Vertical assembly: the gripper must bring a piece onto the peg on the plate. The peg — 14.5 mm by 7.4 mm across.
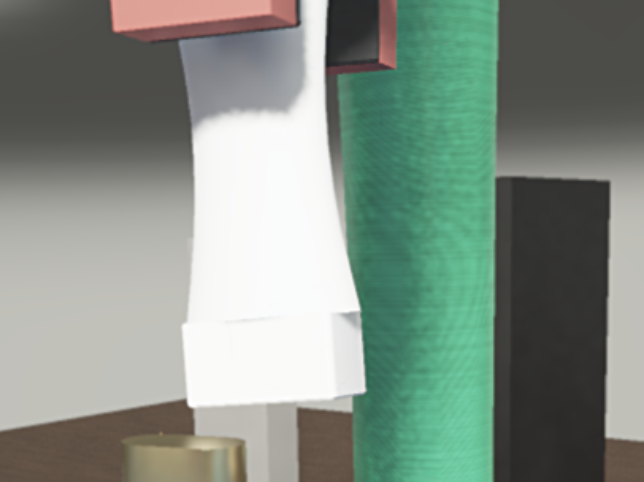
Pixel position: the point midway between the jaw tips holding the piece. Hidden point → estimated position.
(271, 52)
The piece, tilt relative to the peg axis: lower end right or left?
Right
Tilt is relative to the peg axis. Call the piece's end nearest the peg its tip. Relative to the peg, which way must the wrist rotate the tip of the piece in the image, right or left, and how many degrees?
Left, 2 degrees
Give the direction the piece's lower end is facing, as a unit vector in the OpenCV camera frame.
[0.07, 1.00, 0.05]
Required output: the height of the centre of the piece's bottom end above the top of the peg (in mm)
2.4 mm
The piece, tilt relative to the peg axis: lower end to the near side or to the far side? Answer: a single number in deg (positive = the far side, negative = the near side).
-6
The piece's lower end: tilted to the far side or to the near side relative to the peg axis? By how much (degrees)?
Near side, 6°
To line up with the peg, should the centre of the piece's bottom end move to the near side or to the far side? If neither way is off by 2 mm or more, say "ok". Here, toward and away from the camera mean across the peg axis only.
Near side
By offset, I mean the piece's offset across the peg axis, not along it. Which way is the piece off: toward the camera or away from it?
Away from the camera, 12.1 mm.
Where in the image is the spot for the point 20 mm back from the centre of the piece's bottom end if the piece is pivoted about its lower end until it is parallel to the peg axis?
(273, 232)
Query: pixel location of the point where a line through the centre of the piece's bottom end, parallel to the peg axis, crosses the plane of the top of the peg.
(278, 420)
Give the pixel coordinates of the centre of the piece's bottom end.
(277, 400)
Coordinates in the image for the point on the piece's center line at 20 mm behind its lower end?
(265, 233)
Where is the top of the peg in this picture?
(183, 441)
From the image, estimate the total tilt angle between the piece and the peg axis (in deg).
7°
